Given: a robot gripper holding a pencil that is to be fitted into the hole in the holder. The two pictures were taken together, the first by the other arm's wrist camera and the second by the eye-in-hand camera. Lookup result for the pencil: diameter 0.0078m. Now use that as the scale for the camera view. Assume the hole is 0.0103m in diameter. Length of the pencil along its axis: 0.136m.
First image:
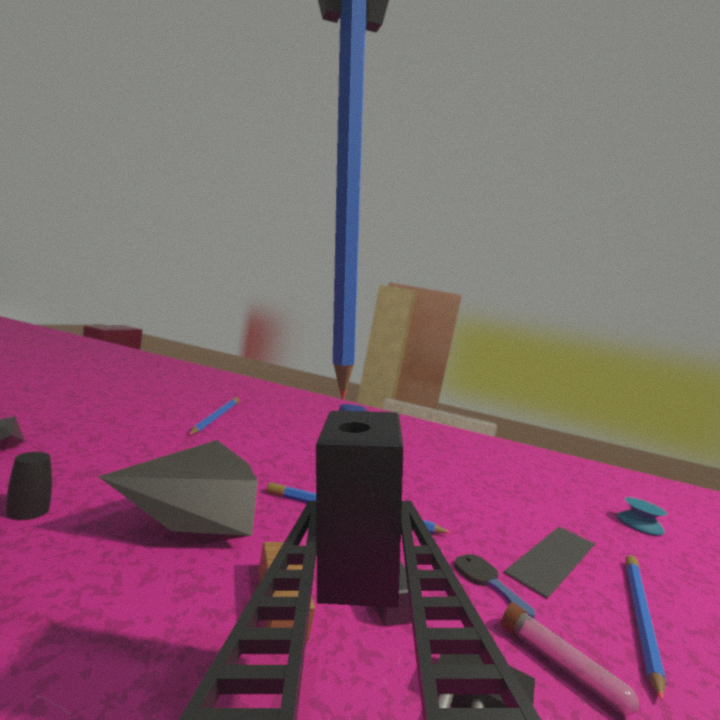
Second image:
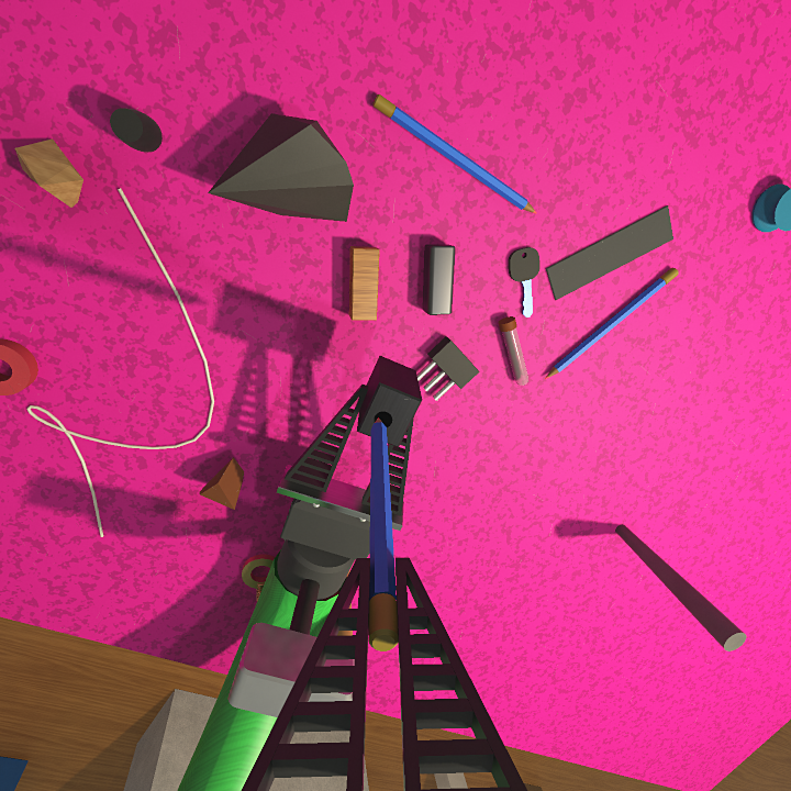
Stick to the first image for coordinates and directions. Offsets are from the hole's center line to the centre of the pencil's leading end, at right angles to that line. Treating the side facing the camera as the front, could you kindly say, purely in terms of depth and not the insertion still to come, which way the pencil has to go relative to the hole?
Toward the front
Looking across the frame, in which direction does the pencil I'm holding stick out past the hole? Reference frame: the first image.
To the left.
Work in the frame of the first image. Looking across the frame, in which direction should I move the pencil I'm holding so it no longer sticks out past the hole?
To the right.
